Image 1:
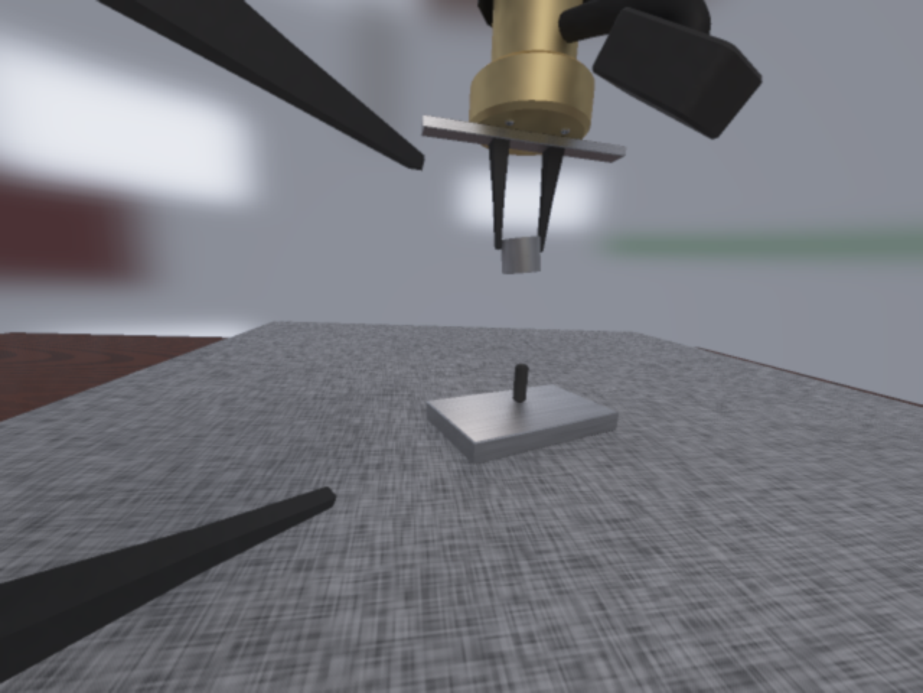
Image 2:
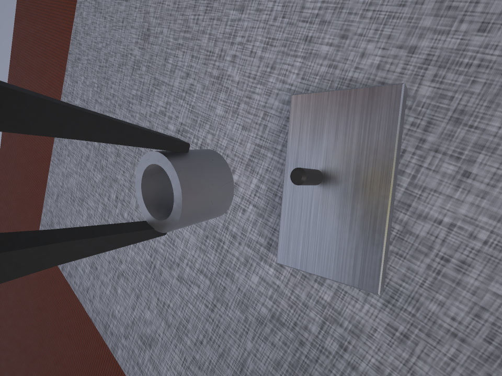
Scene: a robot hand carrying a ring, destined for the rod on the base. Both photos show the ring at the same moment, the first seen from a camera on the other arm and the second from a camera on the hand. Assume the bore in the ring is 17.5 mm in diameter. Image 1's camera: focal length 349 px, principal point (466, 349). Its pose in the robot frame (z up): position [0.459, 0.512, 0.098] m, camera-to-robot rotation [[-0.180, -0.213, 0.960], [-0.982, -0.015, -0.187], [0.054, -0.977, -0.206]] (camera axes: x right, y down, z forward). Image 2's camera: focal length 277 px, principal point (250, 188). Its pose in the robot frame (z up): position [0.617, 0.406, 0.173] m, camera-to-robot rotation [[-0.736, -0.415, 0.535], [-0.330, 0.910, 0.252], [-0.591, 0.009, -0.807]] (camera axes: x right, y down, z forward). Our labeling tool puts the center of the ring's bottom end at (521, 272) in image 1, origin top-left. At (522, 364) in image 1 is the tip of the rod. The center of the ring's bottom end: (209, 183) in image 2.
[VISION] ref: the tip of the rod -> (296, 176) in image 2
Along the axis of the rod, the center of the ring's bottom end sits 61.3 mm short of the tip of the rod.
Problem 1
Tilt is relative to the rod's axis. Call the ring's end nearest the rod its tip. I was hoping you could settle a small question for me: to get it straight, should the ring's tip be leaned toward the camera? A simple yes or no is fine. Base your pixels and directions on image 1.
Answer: Yes

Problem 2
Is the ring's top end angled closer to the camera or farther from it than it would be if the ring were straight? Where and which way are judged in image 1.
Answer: It's angled closer to the camera.

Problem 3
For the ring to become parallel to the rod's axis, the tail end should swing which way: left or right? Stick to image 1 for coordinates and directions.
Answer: Right

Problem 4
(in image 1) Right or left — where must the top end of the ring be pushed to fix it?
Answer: It must be pushed to the right.

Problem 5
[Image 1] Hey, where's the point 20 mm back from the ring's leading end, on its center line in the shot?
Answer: (519, 240)

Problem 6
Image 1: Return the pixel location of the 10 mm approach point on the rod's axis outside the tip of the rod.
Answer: (523, 350)

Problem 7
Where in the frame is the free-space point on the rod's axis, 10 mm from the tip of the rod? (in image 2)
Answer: (287, 175)

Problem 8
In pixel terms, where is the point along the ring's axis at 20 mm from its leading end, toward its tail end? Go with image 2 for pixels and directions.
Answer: (160, 191)

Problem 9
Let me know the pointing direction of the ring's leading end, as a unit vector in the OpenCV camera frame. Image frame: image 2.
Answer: [0.63, -0.14, 0.76]

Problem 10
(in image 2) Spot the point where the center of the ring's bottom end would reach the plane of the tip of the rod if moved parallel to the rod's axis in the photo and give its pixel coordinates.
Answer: (290, 184)

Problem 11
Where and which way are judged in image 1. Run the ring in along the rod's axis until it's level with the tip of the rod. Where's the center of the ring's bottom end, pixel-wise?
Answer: (513, 363)

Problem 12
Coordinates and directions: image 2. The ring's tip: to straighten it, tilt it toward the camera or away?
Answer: Away, by 3°.
